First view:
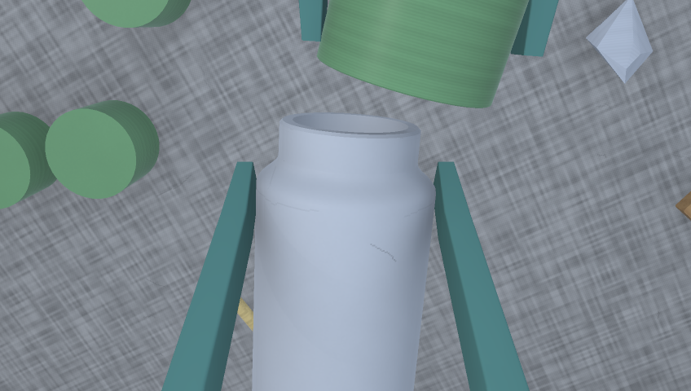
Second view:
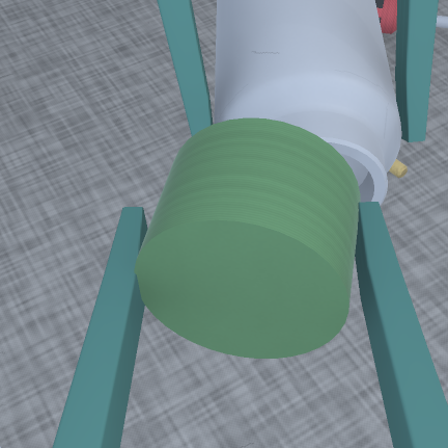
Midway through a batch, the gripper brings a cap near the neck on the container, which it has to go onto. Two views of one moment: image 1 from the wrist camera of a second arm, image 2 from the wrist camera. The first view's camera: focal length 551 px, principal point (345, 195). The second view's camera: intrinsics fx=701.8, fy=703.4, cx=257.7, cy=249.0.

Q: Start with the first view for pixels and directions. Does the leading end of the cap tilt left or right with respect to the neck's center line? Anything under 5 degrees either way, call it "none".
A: Left

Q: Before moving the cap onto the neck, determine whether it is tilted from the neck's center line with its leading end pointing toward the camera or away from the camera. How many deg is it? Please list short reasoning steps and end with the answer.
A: If it were straight, the cap would be seen about 86° from end-on
It's seen about 82° from end-on
Its back end leans 86 - 82 = 4° toward the camera, so its leading end points away from the camera
Answer: Away, 4 degrees

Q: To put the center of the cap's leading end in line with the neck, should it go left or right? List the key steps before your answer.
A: Leading end at (403, 79), neck at (350, 122)
Gap along the axis ≈ 13.1 mm
Pushed straight on, it lands at (398, 135)
Its miss has a component of 48.7 px right
Scale that way ≈ 4.02 px/mm
Offset = 48.7 / 4.02 = 12.1 mm
Answer: Left

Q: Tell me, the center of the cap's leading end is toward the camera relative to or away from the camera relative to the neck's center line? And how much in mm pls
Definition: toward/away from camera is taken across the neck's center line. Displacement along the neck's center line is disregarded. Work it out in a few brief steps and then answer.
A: The first view: leading end at (403, 79), neck at (350, 122)
The second view: leading end at (264, 194), neck at (311, 194)
Let g be the gap along the axis, d the offset away from the first view's camera, and s the offset to the right in the first view
s ≈ 12.1 mm
In the first view it looks 10.6 mm out along the axis: 0.99 g + 0.15 d - 0.01 s = 10.6
In the second view it looks -1.0 mm out along the axis: 0.75 g + 0.65 d - 0.08 s = -1.0
Solving: g = 13.1 mm, d = -15.2 mm
Answer: Toward, 15.2 mm
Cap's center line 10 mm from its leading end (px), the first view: (416, 35)
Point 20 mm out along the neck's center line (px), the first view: (355, 43)
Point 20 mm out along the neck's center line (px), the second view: (317, 261)
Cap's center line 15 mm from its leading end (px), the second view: (252, 245)
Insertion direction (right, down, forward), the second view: [-0.02, -0.80, 0.60]
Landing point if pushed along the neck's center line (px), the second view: (262, 151)

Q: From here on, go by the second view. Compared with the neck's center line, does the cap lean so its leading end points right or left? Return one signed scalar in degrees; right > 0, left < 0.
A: 11

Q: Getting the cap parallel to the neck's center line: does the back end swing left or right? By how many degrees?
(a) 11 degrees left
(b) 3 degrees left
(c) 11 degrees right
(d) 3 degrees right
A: c

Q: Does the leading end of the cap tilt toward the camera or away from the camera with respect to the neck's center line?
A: Away

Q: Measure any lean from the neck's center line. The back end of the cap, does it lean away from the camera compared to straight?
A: No
